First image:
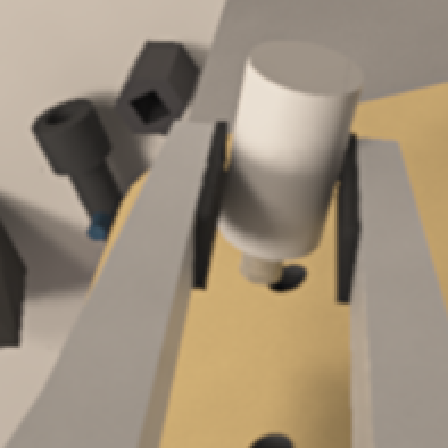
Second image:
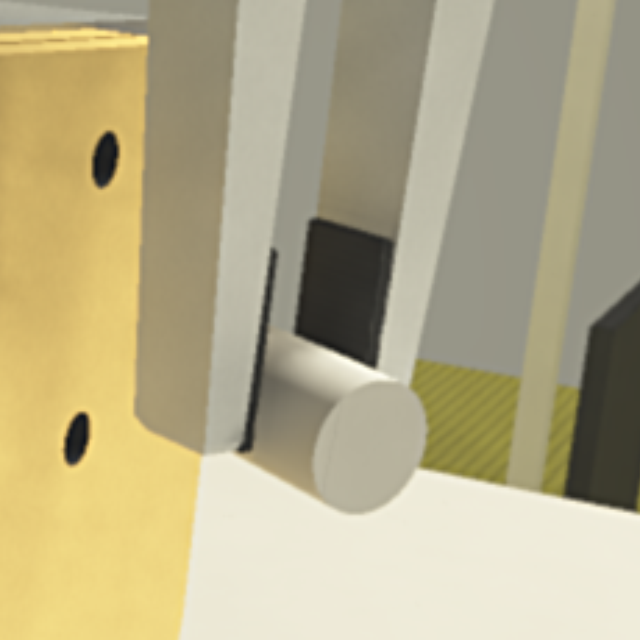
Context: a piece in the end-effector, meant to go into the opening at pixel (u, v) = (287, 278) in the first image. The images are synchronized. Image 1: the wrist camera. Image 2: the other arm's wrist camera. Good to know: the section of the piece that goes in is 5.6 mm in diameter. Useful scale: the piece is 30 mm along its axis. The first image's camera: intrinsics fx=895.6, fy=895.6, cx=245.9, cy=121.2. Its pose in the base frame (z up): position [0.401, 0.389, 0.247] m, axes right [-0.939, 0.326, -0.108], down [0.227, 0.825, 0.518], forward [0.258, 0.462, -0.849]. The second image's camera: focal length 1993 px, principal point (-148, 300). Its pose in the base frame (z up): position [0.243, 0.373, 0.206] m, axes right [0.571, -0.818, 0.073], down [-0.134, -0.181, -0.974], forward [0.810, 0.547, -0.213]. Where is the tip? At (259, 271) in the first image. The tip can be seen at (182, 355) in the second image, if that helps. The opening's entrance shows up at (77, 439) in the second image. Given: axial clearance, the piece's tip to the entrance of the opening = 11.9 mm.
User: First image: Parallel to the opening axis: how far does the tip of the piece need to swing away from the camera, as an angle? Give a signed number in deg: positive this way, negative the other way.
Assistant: -8
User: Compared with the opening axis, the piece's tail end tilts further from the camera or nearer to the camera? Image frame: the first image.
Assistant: Nearer
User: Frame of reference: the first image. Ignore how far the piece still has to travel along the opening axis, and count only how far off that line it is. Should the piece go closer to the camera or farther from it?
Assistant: Farther
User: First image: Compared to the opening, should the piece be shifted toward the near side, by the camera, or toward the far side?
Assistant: Toward the far side, 11.8 mm.
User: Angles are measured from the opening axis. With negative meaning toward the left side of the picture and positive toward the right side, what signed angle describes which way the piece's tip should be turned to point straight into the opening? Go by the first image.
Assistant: +28°
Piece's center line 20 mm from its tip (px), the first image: (289, 142)
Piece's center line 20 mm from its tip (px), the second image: (301, 413)
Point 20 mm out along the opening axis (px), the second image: (243, 480)
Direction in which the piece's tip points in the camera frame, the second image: [-0.44, -0.26, 0.86]
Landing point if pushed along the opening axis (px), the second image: (84, 333)
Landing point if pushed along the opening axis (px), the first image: (287, 336)
